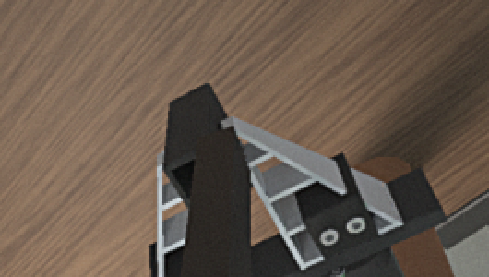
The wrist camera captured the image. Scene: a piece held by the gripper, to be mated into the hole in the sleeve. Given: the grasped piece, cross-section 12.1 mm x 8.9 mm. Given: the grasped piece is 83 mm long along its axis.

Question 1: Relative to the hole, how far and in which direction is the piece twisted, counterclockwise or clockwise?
It's twisted 8.0° clockwise.
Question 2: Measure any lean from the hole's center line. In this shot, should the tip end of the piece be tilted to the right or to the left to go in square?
It should be tilted to the left.
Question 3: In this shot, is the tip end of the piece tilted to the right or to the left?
It's tilted to the right.
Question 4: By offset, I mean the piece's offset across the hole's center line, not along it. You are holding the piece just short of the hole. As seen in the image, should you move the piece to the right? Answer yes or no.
No
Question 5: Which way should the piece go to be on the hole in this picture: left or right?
left
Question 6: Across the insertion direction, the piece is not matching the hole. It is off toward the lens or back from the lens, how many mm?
Toward the lens, 8 mm.
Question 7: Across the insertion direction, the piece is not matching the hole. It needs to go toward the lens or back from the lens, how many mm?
Back from the lens, 8 mm.
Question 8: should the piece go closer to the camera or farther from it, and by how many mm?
farther from the camera, 8 mm
